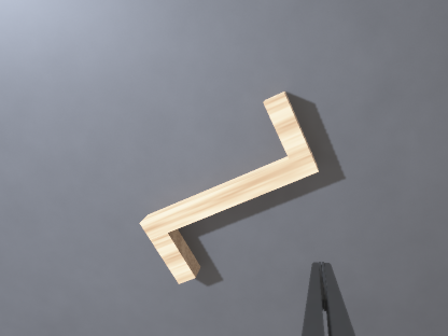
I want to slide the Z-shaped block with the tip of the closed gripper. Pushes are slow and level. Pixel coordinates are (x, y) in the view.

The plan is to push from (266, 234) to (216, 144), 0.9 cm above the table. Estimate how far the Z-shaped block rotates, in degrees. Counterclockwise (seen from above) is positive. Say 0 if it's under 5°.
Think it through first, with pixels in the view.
In the view, it goes mostly up.
The center of mass is at (228, 194).
The push's line passes right of the center of mass.
Pushing up, right of the center of mass, turns it counterclockwise.
Answer: 28
